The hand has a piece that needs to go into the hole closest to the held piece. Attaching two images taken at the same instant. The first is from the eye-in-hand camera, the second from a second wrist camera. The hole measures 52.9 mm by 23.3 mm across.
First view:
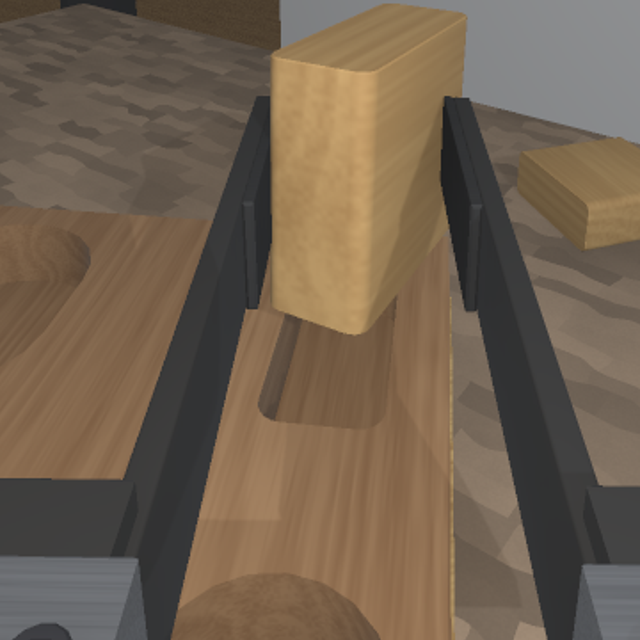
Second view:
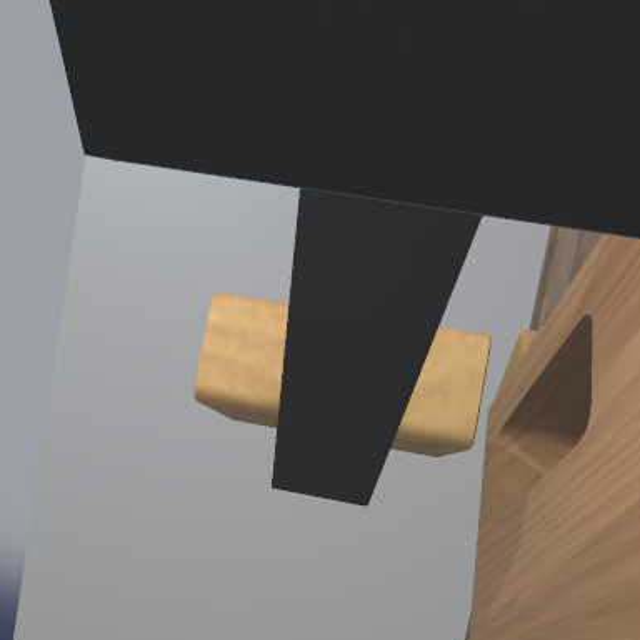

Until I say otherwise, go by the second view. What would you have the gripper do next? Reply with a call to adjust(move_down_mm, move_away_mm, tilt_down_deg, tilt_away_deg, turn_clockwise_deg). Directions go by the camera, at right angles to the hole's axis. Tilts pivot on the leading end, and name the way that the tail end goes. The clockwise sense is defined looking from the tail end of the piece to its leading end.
adjust(2.6, -8.3, 0, -2, -20)

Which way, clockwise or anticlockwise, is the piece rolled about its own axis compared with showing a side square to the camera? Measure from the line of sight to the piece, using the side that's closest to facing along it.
Anticlockwise

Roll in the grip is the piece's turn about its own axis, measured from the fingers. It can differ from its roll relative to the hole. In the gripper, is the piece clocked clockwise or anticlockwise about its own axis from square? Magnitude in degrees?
Clockwise, 26°

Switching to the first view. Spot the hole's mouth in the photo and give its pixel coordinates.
(337, 327)

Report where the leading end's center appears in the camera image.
(370, 258)

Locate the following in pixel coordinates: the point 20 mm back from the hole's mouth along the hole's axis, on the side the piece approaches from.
(338, 242)

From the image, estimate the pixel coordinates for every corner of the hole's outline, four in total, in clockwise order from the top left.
(304, 251), (400, 258), (383, 432), (252, 419)

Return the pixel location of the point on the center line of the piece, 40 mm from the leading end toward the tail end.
(377, 76)

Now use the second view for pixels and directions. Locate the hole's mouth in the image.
(534, 431)

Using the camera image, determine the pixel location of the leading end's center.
(460, 405)

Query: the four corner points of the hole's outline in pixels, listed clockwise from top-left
(593, 302), (590, 431), (490, 528), (498, 431)

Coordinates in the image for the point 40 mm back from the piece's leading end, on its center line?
(266, 372)

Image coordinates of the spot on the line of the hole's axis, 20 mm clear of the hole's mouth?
(427, 412)

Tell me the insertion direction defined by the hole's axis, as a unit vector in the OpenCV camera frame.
[0.98, 0.18, -0.12]

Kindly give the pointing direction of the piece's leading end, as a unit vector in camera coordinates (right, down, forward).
[0.97, 0.18, -0.16]

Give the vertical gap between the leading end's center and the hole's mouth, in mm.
12.9 mm

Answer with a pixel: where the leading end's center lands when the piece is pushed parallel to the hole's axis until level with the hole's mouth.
(525, 416)

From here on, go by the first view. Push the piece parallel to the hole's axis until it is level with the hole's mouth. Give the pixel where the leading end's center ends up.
(369, 310)

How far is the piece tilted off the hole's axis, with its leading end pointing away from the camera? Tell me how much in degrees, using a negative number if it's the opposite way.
-2

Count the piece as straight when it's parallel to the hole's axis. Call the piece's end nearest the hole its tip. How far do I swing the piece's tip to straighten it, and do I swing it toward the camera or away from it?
2°, away from the camera
